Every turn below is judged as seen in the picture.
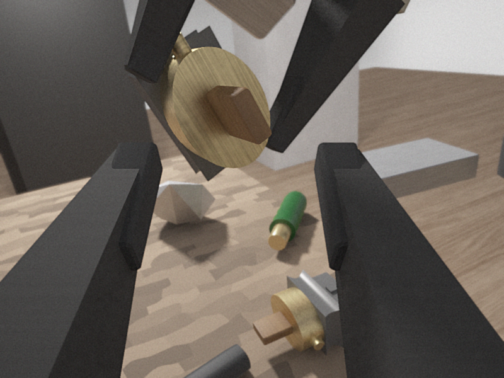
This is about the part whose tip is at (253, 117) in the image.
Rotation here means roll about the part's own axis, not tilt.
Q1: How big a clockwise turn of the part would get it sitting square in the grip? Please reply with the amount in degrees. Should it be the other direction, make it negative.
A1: -29
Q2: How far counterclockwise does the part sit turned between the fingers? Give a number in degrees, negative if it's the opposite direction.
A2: -29
